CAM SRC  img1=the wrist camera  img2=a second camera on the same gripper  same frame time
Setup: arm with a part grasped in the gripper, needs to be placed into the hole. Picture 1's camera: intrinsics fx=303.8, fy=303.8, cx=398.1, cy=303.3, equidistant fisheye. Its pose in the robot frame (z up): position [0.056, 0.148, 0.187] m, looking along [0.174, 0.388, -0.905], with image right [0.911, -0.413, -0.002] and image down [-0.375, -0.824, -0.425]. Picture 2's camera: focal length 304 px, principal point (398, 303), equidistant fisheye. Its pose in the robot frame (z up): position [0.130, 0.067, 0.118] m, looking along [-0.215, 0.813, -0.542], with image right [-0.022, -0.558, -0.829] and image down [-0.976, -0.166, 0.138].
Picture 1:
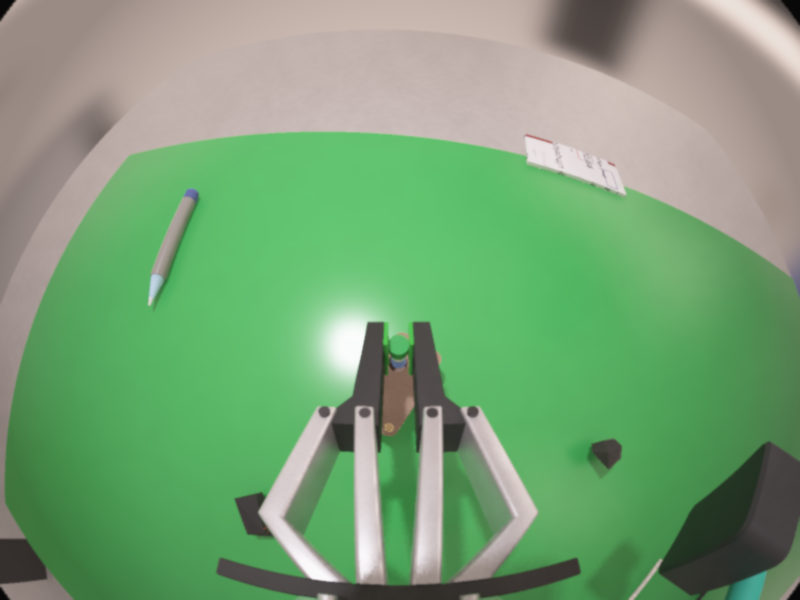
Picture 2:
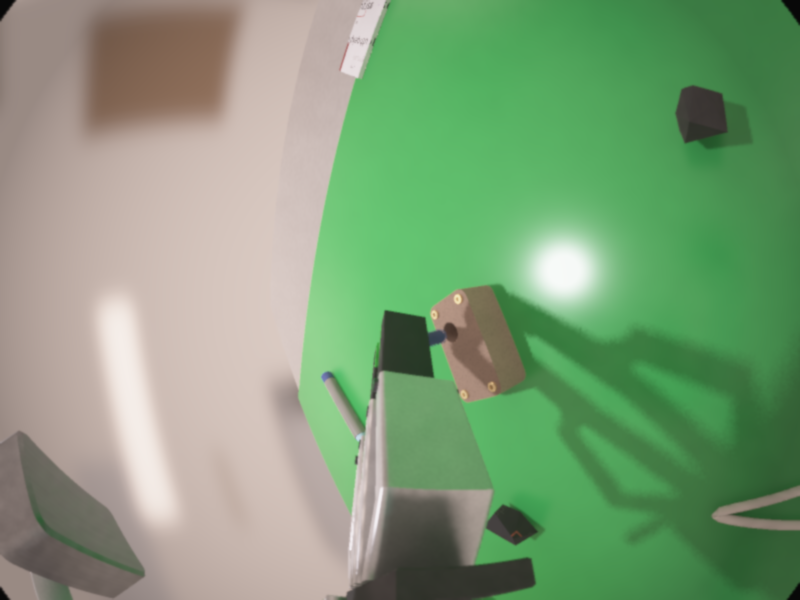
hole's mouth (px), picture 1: (397, 362)
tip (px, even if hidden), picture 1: (398, 361)
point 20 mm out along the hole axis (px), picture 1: (397, 354)
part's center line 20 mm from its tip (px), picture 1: (398, 352)
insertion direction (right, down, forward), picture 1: [0.00, 0.43, 0.91]
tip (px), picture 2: (442, 335)
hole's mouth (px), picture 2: (450, 332)
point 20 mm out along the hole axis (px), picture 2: (423, 339)
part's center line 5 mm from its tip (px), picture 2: (435, 337)
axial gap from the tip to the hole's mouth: 7.7 mm
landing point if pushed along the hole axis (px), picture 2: (451, 333)
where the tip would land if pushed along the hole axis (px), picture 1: (398, 364)
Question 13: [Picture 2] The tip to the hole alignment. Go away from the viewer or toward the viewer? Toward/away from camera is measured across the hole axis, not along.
away
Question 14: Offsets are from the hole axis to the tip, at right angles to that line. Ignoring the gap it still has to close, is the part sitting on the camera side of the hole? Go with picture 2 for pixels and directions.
Yes
